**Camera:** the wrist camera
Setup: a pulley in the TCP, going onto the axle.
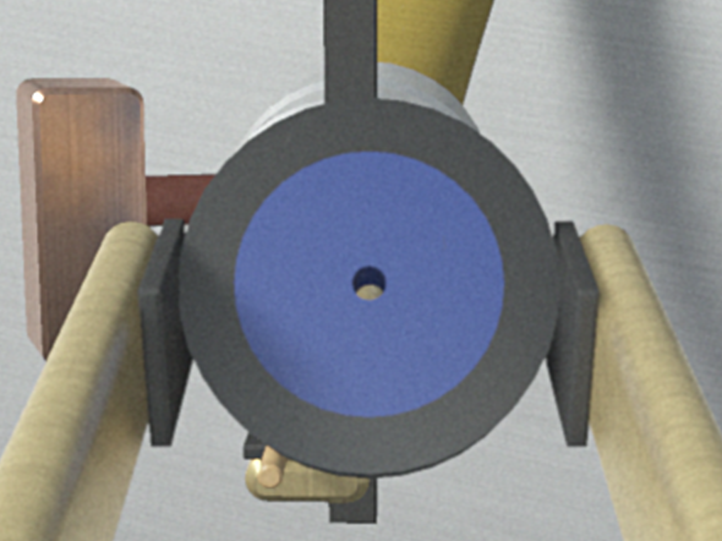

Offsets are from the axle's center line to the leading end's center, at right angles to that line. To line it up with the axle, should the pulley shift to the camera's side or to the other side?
the other side

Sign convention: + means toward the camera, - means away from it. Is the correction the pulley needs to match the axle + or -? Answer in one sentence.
The correction is -.

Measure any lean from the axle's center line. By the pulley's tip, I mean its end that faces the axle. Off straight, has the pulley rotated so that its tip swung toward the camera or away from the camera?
Away from the camera

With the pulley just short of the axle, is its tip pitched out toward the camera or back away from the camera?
Back away from the camera

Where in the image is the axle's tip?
[269, 477]

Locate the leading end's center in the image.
[370, 301]

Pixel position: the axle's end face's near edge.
[272, 466]

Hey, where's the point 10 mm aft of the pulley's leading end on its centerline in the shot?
[369, 285]

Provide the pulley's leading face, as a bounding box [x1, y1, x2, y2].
[194, 131, 545, 477]

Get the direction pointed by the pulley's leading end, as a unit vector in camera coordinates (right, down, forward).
[-0.01, 0.12, 0.99]

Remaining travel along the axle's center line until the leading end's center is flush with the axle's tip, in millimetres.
11.6 mm

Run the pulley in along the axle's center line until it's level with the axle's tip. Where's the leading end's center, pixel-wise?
[374, 279]
